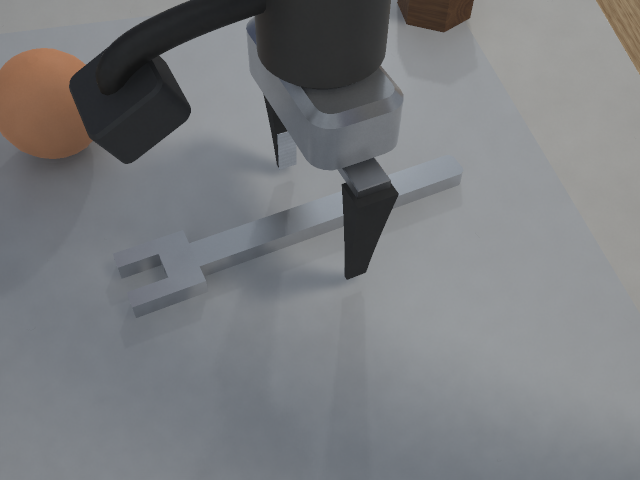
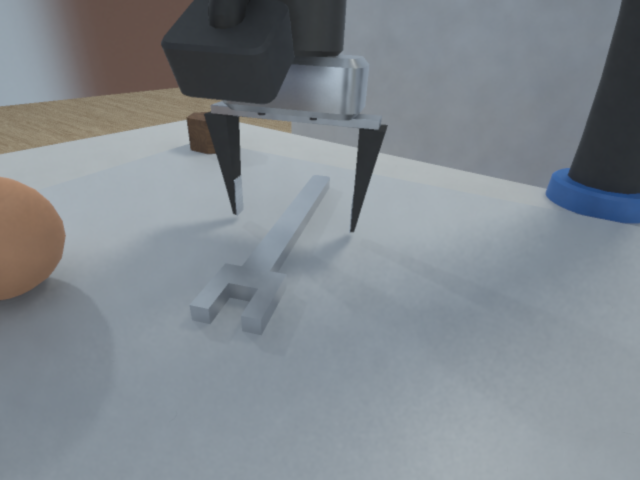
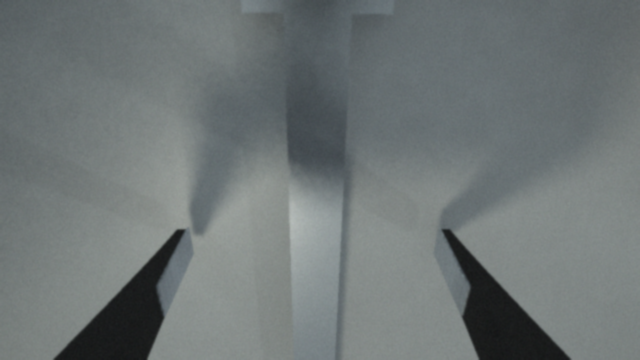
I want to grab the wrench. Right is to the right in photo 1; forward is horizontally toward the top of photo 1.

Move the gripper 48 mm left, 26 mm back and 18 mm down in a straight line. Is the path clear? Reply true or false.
false
